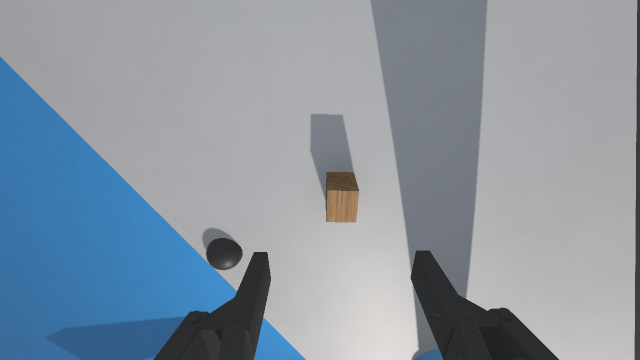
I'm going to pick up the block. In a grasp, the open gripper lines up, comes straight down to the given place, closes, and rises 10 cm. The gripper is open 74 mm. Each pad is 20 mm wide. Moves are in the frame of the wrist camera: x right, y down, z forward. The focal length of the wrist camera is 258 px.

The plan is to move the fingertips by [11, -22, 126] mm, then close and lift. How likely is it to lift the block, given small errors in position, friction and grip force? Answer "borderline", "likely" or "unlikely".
likely

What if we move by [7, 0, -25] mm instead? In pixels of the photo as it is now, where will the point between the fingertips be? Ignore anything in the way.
[363, 285]

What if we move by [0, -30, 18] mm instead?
[339, 203]

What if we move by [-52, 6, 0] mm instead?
[241, 278]

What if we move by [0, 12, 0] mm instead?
[341, 289]

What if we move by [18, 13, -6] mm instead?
[379, 295]

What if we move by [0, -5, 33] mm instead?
[337, 240]

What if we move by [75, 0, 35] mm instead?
[452, 248]
